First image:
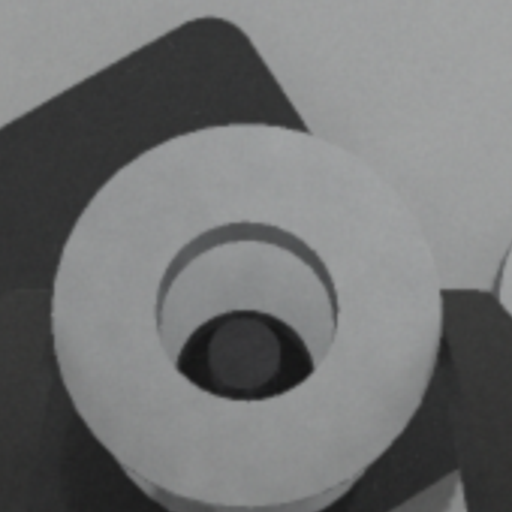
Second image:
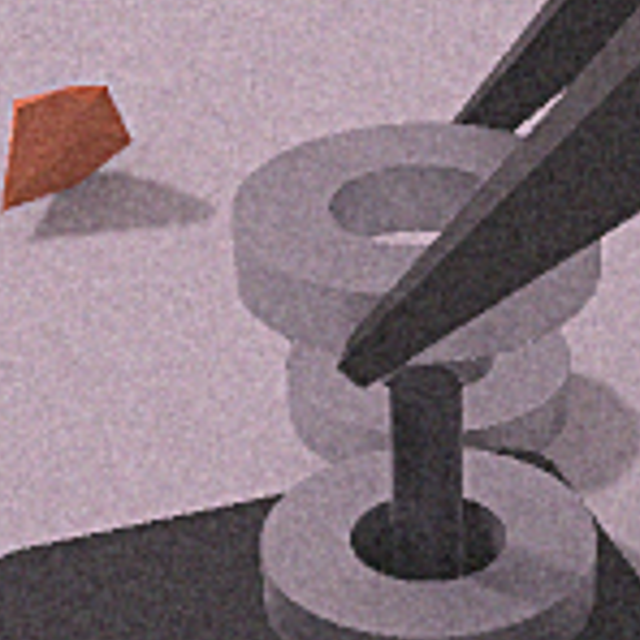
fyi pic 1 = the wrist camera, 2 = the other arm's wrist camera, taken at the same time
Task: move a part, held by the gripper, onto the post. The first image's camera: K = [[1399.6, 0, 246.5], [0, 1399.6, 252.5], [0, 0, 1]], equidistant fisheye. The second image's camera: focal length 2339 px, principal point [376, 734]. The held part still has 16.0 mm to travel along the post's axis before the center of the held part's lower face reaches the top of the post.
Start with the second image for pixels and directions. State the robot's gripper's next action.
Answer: It's lined up and straight, so guide it straight on.
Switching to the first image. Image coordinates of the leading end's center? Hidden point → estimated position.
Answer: [247, 325]
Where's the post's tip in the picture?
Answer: [244, 353]
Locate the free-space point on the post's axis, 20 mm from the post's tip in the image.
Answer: [244, 326]
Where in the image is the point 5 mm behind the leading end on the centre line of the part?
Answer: [246, 317]
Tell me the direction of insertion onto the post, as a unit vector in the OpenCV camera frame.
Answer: [0.00, 0.23, 0.97]
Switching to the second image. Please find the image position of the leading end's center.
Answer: [417, 271]
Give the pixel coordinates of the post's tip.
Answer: [425, 384]
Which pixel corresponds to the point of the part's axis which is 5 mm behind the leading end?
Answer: [416, 234]
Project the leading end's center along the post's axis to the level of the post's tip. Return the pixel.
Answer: [419, 382]
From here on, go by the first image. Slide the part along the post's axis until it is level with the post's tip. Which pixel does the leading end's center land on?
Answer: [247, 347]
